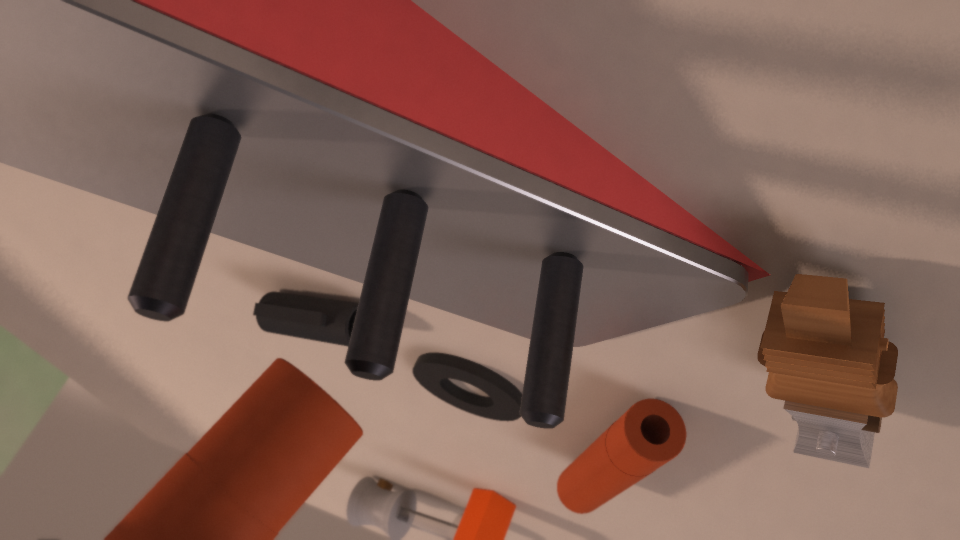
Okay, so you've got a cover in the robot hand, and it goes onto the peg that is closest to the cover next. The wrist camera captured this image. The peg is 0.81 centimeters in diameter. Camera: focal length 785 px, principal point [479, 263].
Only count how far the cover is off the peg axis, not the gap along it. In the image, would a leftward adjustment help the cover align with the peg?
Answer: No
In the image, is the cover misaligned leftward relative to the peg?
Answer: Yes
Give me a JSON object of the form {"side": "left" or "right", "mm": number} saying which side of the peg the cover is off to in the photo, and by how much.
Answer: {"side": "left", "mm": 6.4}
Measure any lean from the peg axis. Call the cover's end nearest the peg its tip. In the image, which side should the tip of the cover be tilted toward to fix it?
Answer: Left
